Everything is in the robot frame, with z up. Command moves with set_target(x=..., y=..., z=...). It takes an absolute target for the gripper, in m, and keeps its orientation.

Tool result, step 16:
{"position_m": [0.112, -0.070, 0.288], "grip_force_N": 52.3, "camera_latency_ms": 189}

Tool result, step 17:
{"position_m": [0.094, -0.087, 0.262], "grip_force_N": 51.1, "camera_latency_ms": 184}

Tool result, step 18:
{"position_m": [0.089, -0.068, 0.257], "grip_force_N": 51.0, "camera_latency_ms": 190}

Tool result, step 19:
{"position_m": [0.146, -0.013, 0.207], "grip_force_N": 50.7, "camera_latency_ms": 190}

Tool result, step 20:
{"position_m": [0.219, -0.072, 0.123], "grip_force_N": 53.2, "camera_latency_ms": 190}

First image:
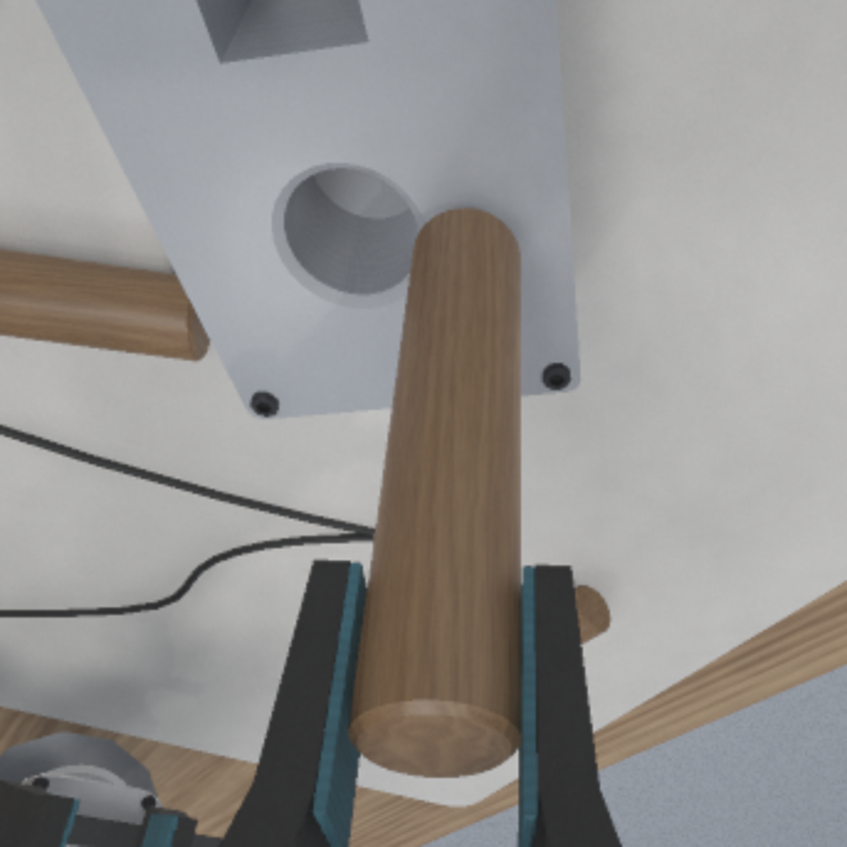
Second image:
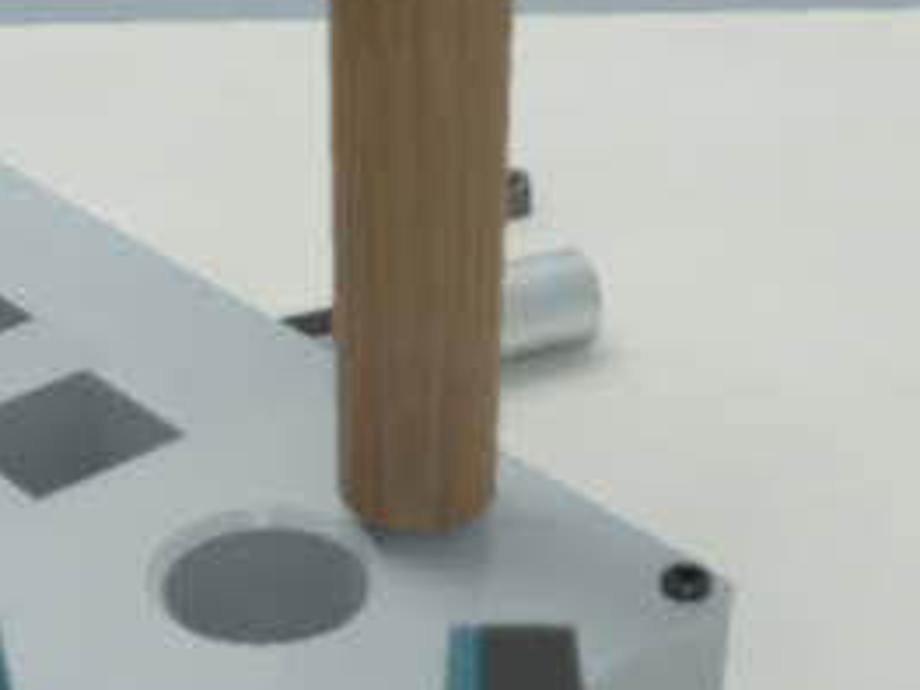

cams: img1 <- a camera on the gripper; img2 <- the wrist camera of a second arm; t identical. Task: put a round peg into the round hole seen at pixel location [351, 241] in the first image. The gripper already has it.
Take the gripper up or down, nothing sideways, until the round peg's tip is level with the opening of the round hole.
set_target(x=0.219, y=-0.072, z=0.119)
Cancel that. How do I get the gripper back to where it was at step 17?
set_target(x=0.094, y=-0.087, z=0.262)
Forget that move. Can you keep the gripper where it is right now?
set_target(x=0.219, y=-0.072, z=0.123)
